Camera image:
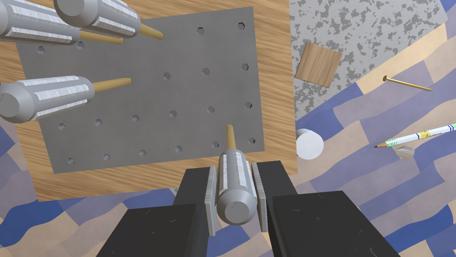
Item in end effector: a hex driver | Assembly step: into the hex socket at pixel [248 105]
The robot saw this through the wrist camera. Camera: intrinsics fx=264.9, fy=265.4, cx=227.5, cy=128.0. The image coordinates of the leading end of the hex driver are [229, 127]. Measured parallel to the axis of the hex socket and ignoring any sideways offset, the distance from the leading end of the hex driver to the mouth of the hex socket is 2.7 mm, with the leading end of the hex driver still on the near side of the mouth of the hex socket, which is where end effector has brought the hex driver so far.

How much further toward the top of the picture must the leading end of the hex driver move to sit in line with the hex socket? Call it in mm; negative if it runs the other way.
17.2

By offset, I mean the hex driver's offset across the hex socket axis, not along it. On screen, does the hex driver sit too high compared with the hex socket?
No

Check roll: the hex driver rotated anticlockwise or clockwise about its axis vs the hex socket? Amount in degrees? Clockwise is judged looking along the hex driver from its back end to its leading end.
Unclear from this view: probably between 30 deg clockwise and 4 deg anticlockwise. I'd look again from closer, or from another side.

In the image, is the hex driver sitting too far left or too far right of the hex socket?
Left

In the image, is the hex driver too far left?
Yes
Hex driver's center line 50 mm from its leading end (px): [231, 146]
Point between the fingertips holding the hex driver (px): [234, 177]
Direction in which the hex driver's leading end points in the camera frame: [-0.02, -0.24, 0.97]
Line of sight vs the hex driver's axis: 14 deg
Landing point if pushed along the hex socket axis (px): [229, 126]
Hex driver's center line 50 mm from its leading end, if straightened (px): [230, 146]
